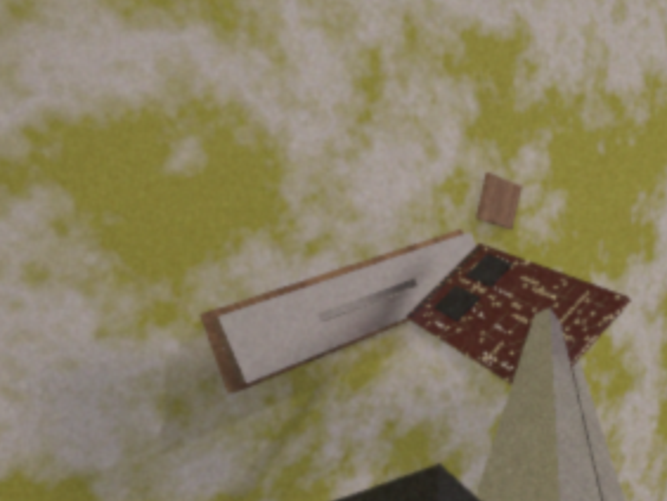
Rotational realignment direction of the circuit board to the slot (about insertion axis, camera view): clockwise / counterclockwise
clockwise

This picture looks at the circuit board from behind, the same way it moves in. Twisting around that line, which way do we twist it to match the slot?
Clockwise.

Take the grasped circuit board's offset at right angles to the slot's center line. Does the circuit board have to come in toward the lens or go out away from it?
in

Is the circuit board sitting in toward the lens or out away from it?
out

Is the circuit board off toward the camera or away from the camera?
away from the camera

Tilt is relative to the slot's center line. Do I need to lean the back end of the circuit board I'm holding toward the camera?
No.

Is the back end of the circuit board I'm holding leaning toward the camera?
Yes.

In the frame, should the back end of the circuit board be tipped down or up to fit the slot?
up
